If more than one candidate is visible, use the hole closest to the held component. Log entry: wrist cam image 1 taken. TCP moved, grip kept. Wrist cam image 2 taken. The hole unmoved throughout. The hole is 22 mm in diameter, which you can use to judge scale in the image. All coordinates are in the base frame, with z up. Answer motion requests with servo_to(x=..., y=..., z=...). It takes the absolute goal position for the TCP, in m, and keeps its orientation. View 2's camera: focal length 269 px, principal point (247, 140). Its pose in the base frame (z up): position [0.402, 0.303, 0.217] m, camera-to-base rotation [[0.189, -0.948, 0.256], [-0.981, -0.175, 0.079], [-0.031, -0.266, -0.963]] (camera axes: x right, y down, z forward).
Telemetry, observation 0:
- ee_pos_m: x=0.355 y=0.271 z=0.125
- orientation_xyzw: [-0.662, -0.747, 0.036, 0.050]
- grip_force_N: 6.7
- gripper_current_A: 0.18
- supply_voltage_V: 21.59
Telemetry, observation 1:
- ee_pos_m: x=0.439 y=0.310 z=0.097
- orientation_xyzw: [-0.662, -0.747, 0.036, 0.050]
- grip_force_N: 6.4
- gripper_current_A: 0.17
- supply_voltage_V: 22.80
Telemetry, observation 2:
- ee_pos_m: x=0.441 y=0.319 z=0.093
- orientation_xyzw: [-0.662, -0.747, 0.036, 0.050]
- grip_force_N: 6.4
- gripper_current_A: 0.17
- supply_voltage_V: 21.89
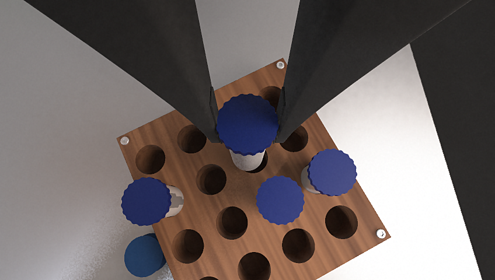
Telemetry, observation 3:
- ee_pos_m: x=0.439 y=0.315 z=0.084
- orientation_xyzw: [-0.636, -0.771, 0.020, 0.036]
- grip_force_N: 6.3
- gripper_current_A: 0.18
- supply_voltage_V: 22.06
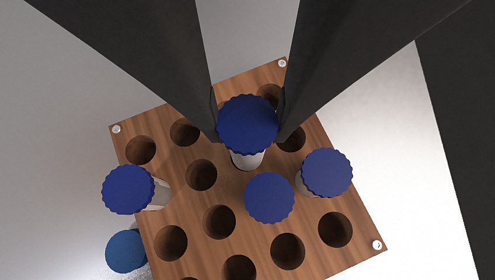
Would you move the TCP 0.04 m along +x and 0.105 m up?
servo_to(x=0.479, y=0.315, z=0.189)
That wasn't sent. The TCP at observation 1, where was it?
x=0.439 y=0.310 z=0.097
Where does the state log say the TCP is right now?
x=0.439 y=0.315 z=0.084
